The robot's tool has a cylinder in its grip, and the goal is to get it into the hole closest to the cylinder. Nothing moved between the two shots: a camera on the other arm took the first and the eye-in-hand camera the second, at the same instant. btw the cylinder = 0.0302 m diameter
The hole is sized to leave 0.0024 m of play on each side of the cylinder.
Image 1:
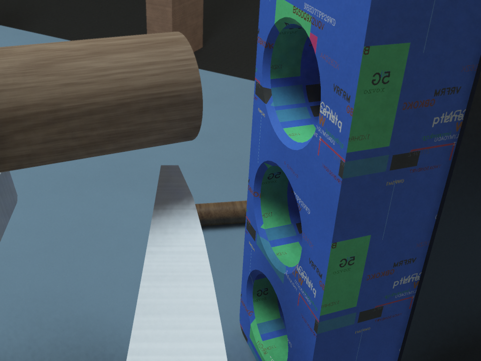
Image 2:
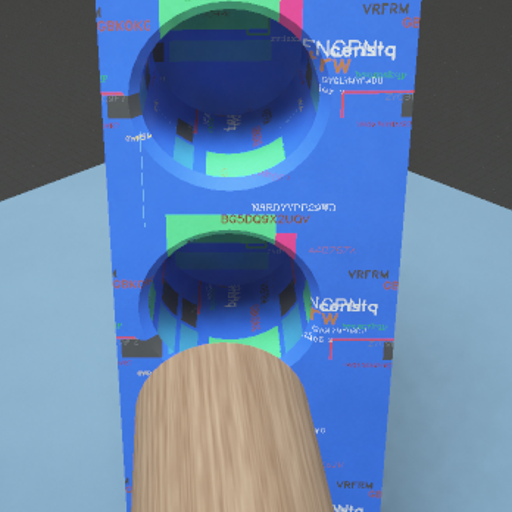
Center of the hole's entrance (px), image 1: (288, 85)
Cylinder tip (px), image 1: (182, 87)
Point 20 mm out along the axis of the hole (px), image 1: (225, 91)
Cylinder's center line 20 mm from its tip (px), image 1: (111, 96)
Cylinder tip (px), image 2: (221, 414)
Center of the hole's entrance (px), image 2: (229, 310)
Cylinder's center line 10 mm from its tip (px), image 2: (226, 459)
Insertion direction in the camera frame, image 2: [0.05, -0.34, 0.94]
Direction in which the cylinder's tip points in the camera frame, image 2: [-0.02, -0.34, 0.94]
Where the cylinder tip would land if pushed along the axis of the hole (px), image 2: (220, 302)
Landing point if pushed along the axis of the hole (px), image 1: (286, 76)
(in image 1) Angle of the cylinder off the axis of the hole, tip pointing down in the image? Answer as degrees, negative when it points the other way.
-1
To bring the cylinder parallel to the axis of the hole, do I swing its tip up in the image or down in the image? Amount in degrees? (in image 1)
1° down
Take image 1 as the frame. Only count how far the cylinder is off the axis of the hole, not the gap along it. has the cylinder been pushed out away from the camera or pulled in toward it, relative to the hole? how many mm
pushed out away from the camera, 1 mm
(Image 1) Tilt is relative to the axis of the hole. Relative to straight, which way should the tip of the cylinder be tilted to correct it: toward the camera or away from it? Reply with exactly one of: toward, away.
toward
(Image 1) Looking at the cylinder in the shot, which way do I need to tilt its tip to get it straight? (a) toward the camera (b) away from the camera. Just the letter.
a
